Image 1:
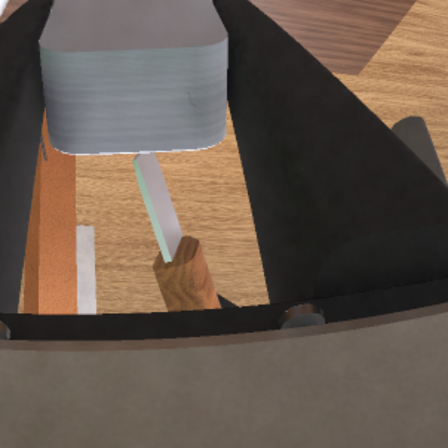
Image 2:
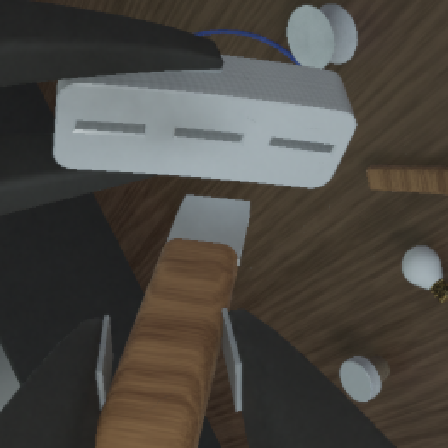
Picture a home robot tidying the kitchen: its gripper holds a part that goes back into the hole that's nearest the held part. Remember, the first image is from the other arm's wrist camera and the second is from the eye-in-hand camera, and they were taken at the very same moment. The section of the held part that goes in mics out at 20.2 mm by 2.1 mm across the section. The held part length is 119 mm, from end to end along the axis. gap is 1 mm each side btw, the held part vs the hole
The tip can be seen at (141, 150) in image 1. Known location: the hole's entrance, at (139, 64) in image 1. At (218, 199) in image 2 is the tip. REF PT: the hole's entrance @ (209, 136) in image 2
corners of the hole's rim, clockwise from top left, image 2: (176, 128), (243, 135), (240, 144), (174, 138)
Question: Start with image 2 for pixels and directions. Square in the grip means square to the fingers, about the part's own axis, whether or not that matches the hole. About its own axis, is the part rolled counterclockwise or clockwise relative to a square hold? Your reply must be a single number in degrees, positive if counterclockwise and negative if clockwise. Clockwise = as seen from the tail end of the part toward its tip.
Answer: -2
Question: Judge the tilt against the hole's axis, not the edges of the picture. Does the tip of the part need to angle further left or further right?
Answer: Further left
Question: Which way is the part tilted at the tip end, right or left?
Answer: Right
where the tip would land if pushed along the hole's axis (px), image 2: (210, 137)
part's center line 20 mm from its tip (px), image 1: (162, 212)
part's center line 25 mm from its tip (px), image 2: (205, 243)
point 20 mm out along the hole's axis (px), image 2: (215, 181)
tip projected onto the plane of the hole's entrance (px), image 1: (138, 64)
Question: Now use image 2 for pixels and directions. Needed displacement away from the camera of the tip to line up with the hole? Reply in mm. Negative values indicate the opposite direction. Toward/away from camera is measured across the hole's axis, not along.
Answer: -0.5
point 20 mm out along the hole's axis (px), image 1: (142, 129)
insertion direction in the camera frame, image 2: [-0.05, -0.87, 0.49]
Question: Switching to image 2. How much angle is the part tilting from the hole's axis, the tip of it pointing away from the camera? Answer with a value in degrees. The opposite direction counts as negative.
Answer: +21
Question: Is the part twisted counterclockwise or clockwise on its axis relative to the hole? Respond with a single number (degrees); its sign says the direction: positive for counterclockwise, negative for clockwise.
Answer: +11
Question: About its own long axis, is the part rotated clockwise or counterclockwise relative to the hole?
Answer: counterclockwise
